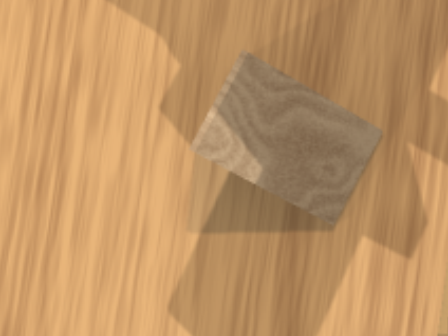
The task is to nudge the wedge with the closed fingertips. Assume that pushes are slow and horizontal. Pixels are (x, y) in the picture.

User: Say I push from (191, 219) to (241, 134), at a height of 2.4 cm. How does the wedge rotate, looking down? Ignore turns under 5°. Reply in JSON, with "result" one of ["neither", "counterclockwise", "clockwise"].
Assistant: {"result": "clockwise"}
